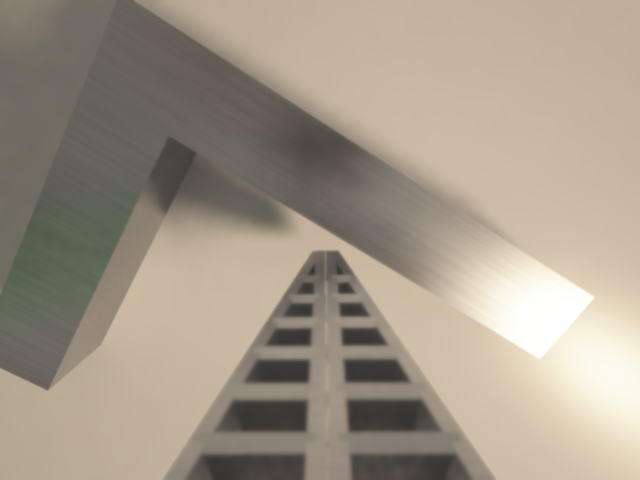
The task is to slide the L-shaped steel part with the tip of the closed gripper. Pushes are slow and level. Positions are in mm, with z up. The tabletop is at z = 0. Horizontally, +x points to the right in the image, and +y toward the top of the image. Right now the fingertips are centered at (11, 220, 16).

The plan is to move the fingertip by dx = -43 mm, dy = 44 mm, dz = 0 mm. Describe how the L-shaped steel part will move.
It slides along with almost no turn.

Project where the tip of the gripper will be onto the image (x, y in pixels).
(171, 113)

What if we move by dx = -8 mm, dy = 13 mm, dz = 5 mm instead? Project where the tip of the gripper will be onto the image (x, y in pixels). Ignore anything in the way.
(297, 226)

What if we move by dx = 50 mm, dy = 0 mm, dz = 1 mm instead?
(490, 265)

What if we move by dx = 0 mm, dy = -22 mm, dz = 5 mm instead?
(325, 337)

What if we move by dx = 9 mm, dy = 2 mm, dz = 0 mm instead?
(356, 258)

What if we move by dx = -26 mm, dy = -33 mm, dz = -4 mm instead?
(251, 350)

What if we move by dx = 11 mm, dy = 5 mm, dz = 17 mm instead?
(367, 267)
